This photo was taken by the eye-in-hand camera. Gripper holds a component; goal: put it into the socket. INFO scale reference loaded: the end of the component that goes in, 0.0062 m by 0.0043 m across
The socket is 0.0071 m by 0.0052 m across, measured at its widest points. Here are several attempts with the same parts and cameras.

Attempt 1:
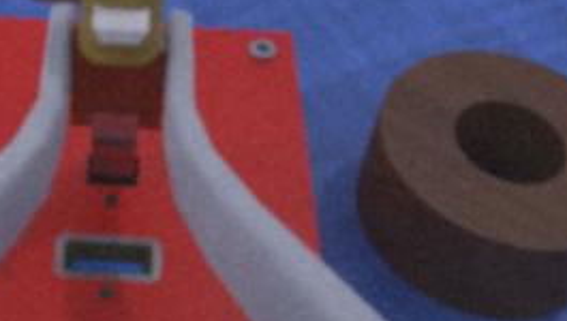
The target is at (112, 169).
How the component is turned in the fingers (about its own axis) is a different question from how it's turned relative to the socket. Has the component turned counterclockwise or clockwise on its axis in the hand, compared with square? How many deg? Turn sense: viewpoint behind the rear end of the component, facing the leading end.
0 degrees
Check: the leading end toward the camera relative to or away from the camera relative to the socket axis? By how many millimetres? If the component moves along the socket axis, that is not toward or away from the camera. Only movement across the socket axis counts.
0 mm
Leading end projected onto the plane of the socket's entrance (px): (112, 169)

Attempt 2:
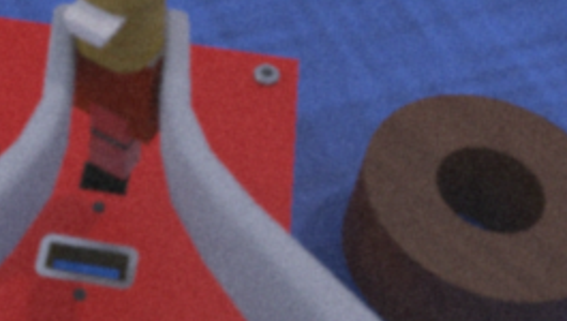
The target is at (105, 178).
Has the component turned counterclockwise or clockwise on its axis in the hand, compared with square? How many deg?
Clockwise, 31 degrees
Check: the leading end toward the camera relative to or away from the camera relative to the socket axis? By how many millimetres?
Toward, 4 mm
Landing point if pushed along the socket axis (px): (112, 199)

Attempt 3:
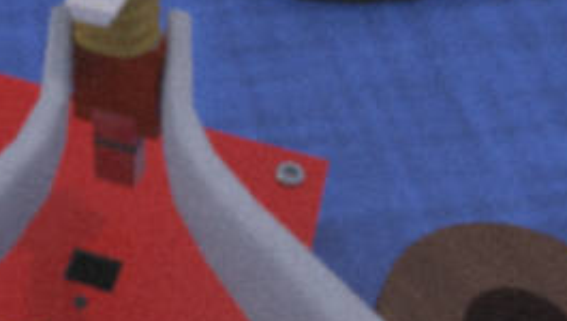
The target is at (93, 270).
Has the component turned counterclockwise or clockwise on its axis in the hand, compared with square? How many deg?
Clockwise, 21 degrees
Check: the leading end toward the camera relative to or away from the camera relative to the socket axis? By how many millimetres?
Away, 10 mm
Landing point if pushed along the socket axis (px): (117, 213)

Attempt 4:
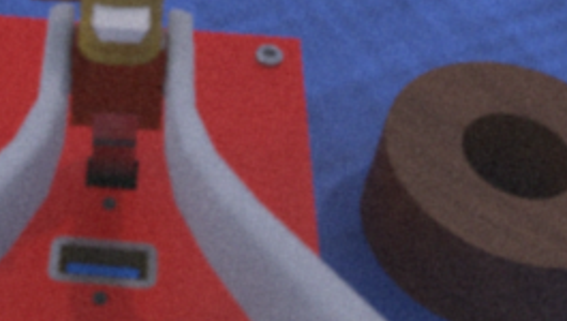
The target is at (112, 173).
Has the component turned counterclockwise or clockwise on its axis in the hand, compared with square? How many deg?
0 degrees
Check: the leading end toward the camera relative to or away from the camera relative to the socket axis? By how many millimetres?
Away, 1 mm
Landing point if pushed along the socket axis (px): (112, 166)
